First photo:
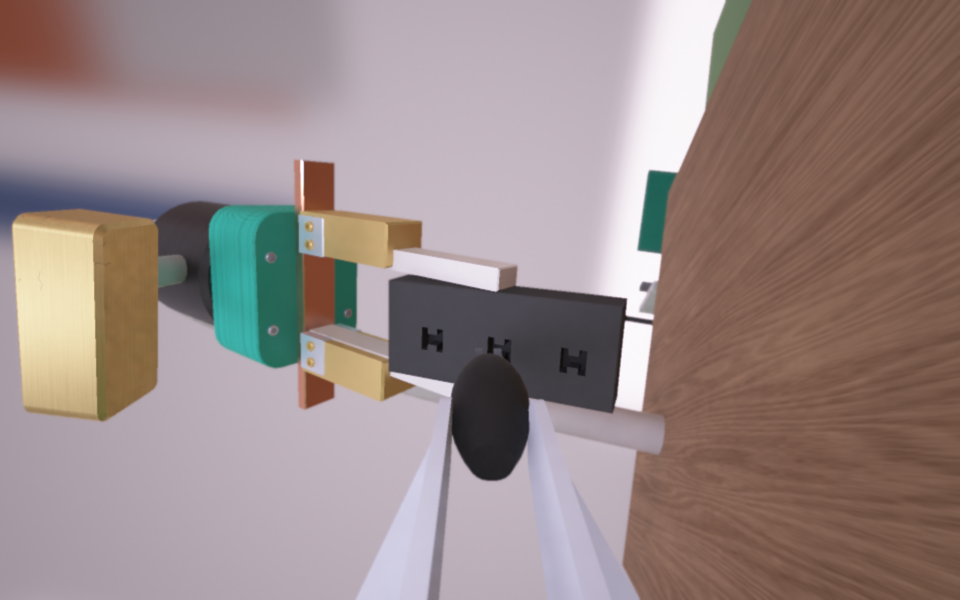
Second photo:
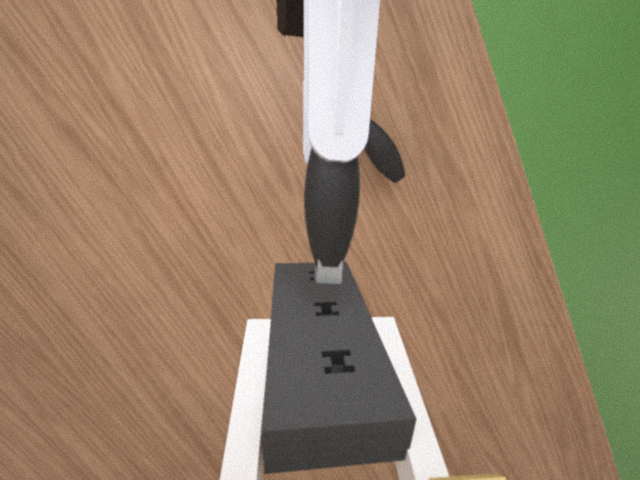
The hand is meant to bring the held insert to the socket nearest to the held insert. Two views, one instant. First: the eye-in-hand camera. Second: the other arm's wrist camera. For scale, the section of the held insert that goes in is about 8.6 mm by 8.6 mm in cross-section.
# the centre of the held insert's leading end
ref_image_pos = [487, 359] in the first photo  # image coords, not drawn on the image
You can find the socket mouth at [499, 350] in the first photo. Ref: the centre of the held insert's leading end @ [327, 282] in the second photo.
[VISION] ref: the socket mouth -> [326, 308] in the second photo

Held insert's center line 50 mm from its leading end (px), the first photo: [490, 441]
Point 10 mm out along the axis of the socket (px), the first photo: [489, 358]
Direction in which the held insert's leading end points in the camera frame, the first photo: [0.01, -0.26, 0.96]
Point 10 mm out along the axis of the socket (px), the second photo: [327, 285]
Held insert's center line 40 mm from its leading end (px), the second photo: [332, 171]
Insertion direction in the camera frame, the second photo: [-0.03, 0.92, 0.38]
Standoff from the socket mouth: 11.5 mm
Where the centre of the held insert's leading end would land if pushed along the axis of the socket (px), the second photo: [326, 308]
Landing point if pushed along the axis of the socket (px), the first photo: [498, 350]
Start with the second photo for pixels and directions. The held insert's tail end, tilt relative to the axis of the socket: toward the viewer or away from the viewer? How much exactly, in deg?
Away, 22°
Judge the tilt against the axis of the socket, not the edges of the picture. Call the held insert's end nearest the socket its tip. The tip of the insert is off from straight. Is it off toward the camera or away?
toward
